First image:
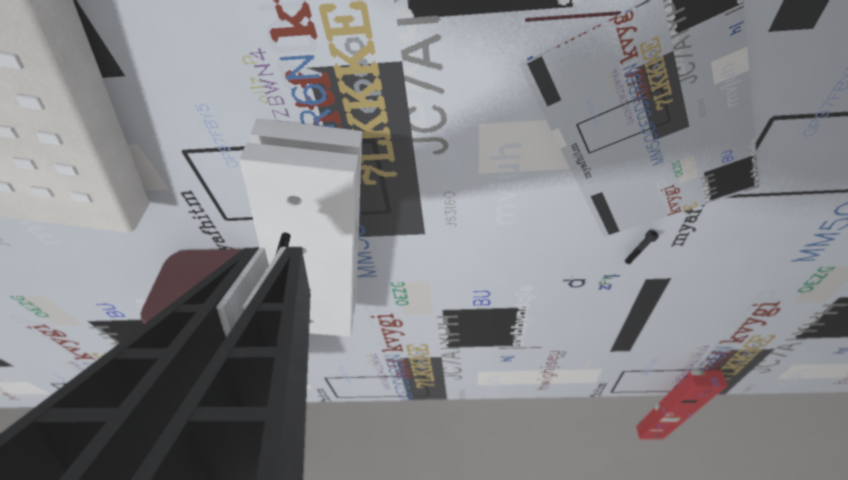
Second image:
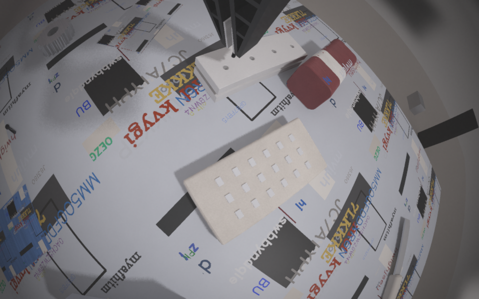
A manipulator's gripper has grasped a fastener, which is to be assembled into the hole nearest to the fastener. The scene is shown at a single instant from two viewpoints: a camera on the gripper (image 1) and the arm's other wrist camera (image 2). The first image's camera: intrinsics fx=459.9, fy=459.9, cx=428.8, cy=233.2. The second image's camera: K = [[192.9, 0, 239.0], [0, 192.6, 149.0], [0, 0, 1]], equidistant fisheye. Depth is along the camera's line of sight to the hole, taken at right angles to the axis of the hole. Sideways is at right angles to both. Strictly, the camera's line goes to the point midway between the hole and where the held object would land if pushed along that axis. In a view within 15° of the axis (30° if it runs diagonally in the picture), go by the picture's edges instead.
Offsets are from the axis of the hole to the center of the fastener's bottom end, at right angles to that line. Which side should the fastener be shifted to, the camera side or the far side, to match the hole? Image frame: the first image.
The camera side, 3 mm.
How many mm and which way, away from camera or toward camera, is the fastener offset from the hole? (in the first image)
3 mm away from the camera.
